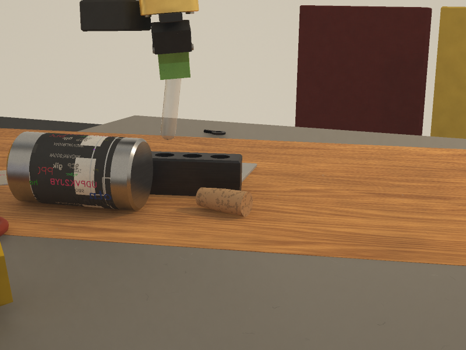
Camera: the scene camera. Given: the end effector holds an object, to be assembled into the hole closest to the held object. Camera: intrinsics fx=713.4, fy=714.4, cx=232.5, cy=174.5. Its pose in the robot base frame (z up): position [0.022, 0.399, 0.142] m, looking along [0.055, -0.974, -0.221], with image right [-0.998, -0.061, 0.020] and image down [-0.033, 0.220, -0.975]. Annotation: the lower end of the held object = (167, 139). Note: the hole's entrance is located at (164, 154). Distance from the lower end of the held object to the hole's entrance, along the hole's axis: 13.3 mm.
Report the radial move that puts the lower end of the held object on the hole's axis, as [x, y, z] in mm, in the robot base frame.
[2.9, -4.2, 0.0]

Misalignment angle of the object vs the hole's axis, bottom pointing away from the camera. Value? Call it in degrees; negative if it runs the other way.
+2

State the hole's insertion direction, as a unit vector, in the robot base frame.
[0.00, 0.00, -1.00]

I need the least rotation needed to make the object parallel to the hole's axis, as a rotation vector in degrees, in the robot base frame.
[2, 6, 0]

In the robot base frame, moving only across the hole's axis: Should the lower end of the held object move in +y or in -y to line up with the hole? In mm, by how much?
Hard to tell from this view: probably between 15.0 mm -y and 1.0 mm -y. I'd look again from closer, or from another side.

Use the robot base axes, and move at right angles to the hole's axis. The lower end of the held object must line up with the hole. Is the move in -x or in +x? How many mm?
2.9 mm +x

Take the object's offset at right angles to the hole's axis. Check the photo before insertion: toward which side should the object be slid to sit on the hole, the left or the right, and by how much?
The left, 2.2 mm

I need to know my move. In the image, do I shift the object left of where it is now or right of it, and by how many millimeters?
Left of it, 2.2 mm

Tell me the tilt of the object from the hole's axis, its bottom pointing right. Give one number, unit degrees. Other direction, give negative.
-6

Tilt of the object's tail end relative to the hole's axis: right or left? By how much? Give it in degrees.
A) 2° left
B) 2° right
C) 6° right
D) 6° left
C

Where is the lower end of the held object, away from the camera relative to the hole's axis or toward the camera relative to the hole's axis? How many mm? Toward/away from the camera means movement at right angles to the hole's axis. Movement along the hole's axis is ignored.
Can't tell exactly from this view: somewhere between 12.0 mm toward and 6.0 mm away. A closer look or another angle would help.

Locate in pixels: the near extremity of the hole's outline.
(164, 156)

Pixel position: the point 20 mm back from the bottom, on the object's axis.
(169, 114)

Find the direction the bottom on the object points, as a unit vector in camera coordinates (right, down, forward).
[-0.12, 0.96, 0.25]

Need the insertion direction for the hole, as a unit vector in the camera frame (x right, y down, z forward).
[-0.02, 0.97, 0.22]

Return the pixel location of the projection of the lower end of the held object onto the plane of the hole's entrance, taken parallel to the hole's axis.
(167, 156)
